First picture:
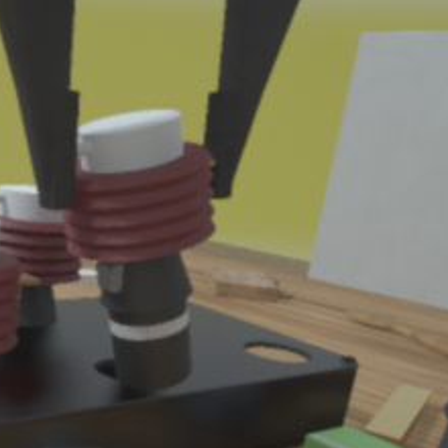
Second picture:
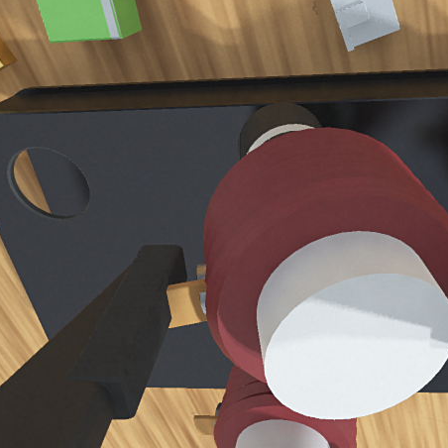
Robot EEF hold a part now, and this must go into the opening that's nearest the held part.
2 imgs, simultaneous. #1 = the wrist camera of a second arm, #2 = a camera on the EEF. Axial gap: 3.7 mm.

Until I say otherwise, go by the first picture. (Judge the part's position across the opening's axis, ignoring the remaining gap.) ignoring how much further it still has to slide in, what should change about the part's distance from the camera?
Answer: make it farther

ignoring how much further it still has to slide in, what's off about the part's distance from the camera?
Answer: it's too close

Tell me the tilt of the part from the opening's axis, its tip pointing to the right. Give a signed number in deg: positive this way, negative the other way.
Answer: 13

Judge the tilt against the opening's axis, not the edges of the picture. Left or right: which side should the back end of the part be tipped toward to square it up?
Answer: Right

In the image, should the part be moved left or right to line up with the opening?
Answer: Left

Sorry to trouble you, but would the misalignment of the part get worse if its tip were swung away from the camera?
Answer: Yes
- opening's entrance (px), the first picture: (132,370)
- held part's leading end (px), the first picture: (154,373)
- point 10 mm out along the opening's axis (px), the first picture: (136,342)
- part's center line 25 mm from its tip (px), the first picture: (146,301)
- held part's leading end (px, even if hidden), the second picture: (281,143)
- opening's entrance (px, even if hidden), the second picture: (279,180)
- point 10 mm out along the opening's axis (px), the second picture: (274,196)
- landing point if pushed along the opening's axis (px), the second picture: (283,138)
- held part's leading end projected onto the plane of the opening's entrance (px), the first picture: (152,384)

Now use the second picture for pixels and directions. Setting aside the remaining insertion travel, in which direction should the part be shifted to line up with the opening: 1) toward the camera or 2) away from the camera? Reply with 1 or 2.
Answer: 2
